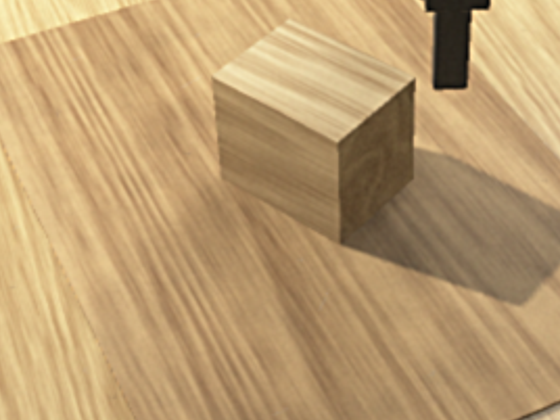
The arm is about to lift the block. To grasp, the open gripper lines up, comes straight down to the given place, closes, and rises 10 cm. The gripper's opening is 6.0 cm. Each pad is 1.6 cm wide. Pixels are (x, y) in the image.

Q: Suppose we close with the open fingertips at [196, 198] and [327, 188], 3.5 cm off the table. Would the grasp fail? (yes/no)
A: yes
